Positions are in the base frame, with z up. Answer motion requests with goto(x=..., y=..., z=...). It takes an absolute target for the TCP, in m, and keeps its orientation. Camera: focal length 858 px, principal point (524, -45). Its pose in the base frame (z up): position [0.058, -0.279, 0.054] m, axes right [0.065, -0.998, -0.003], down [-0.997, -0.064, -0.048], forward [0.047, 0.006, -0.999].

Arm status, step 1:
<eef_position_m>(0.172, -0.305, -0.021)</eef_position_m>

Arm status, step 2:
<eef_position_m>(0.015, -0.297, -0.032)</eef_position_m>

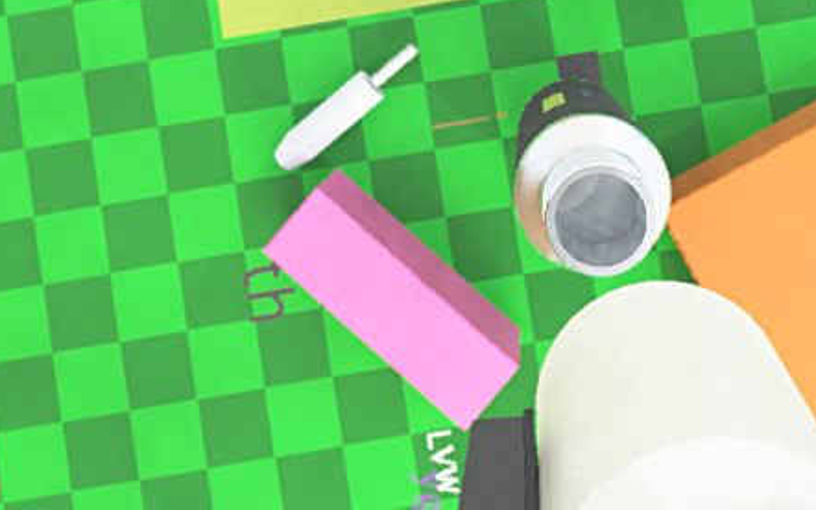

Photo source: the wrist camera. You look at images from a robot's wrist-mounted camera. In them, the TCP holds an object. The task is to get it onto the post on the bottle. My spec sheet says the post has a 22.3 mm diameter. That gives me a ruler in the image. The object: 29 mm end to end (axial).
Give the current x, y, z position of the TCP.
(0.015, -0.297, -0.032)
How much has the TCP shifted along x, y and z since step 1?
(-0.157, 0.008, -0.011)
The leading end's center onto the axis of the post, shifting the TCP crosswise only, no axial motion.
goto(x=0.016, y=-0.297, z=-0.032)
